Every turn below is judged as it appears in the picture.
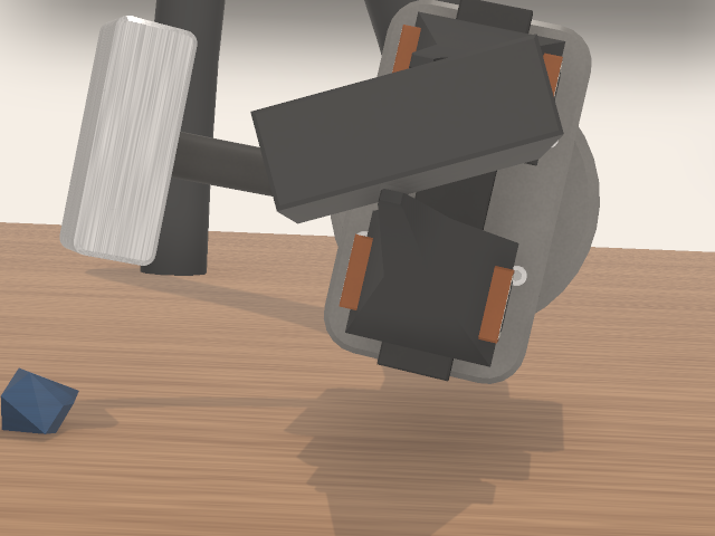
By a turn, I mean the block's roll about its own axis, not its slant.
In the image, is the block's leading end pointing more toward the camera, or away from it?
Toward

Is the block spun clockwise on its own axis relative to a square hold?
No
